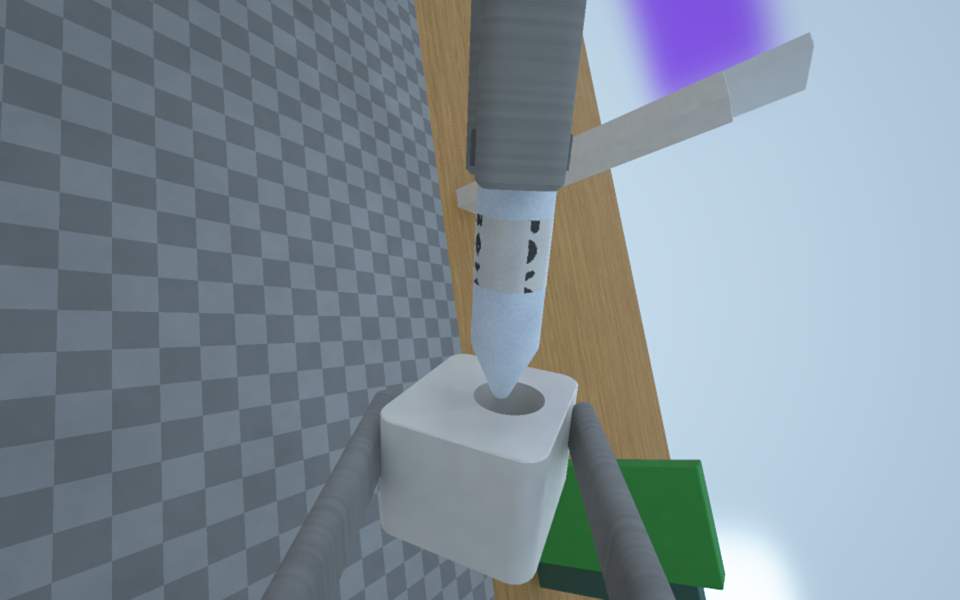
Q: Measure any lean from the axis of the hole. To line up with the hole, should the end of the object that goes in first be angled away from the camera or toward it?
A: toward

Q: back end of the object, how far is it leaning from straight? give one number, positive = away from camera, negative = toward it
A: -7°

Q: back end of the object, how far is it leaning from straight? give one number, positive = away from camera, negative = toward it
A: -7°

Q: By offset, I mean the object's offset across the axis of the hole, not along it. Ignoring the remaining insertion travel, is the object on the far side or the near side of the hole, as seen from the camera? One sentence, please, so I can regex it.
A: It is on the near side.

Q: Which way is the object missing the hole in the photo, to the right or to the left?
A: It's missing it to the left.

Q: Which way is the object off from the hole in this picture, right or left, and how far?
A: Left, 3 mm
